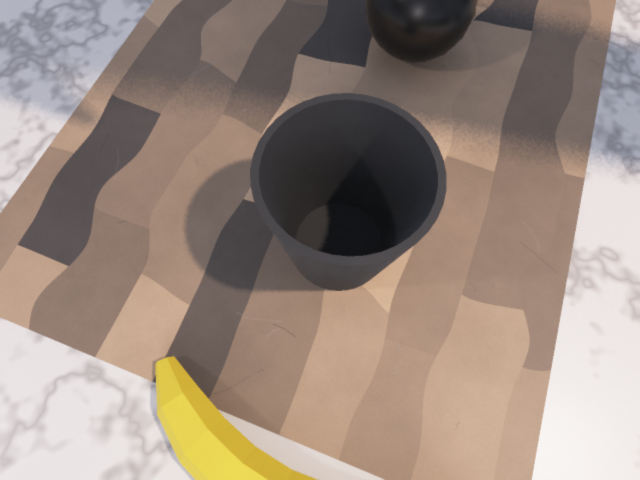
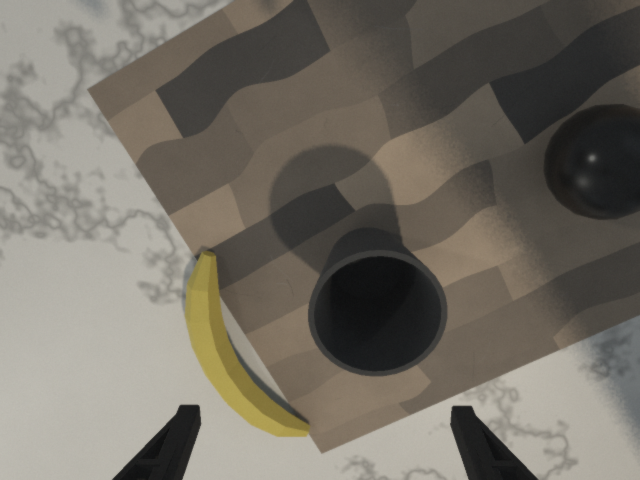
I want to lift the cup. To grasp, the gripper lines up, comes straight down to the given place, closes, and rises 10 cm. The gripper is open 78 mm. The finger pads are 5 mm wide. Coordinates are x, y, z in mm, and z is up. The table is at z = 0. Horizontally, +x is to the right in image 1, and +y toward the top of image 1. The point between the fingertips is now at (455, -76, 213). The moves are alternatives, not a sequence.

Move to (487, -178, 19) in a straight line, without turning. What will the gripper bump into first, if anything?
The cup

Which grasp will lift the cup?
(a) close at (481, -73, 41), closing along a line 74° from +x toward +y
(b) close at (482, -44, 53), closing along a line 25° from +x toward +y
(a)
